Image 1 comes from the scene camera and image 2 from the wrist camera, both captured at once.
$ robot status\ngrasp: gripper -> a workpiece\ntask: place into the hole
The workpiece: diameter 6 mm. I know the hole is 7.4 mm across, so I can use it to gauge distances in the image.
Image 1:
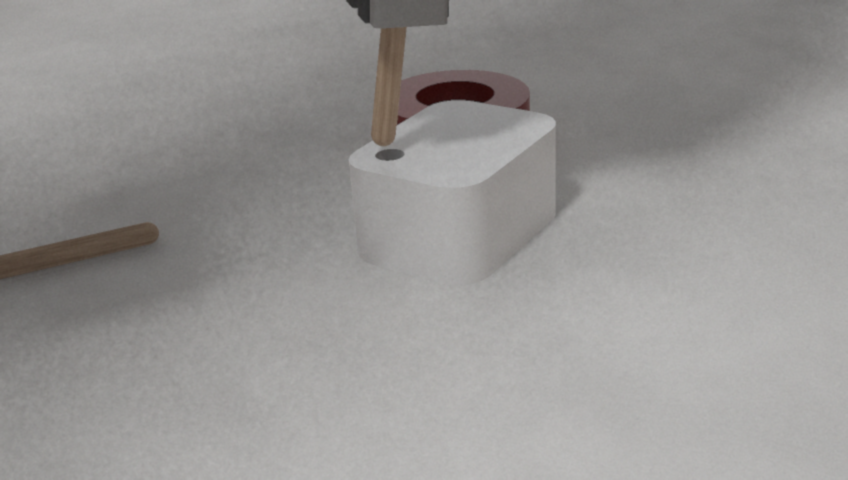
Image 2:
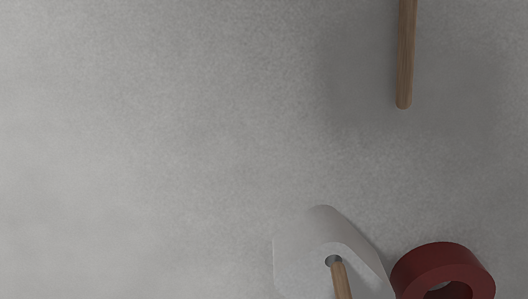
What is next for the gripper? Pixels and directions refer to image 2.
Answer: Tilt the workpiece's rear end 3 degrees right and 9 degrees toward the camera, pivoting on its leading end. Move the workpiece 1 mm left and 1 mm away from the camera. Then push it straight in.
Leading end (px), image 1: (382, 145)
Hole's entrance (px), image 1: (389, 154)
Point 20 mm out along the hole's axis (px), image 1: (383, 77)
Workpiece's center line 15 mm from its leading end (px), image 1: (387, 86)
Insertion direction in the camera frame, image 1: [0.06, 0.88, 0.47]
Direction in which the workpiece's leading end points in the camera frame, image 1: [-0.11, 0.90, 0.43]
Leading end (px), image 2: (336, 262)
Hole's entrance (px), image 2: (333, 261)
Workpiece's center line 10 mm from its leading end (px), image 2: (341, 285)
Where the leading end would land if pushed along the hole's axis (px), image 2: (335, 258)
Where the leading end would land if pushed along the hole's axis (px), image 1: (383, 154)
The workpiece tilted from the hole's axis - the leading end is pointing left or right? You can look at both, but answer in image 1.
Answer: Left
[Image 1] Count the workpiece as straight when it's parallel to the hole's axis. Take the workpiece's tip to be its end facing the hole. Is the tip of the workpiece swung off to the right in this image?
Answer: No.
